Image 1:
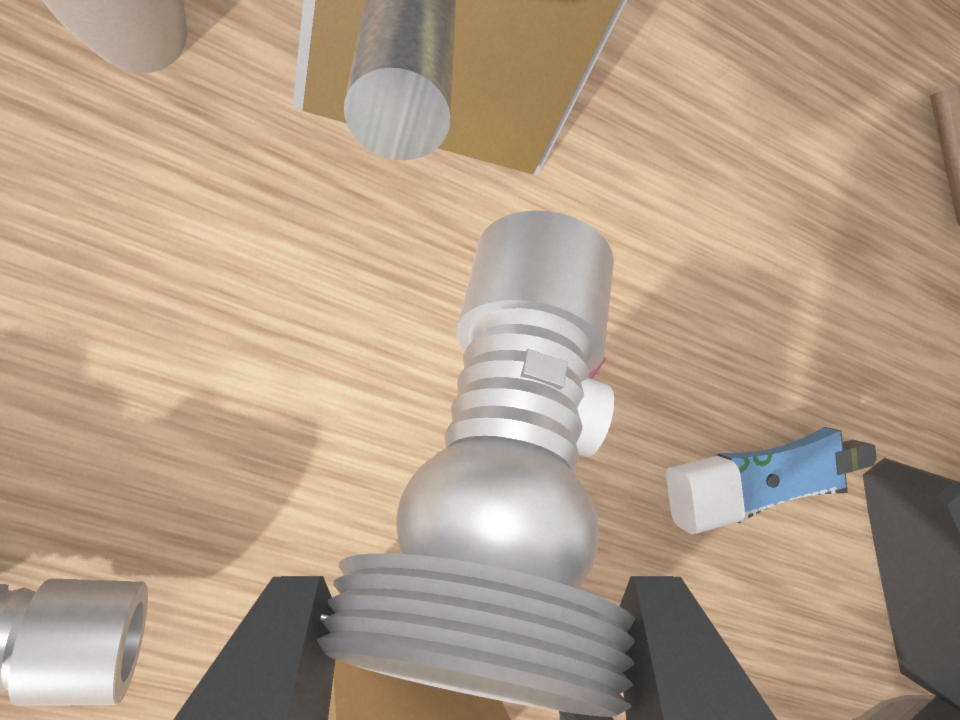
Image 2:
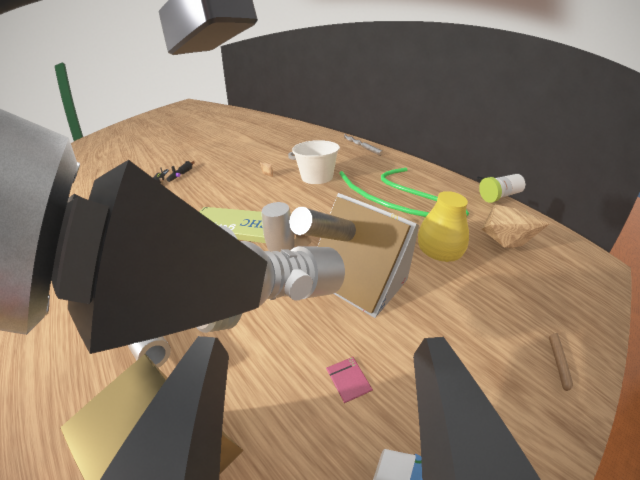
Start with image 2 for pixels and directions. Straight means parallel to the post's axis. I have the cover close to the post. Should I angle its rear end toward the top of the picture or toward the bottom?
Top
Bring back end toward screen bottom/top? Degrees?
Toward screen top, 3.8°
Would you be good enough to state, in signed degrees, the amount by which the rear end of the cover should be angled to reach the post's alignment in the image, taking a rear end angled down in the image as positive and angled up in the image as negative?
-3.8°
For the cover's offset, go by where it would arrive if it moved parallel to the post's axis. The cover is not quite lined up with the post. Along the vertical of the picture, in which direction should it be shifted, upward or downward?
Upward
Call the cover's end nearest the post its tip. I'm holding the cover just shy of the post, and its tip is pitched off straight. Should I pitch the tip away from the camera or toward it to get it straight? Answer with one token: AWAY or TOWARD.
AWAY
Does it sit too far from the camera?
No.
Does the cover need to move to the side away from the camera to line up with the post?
Yes
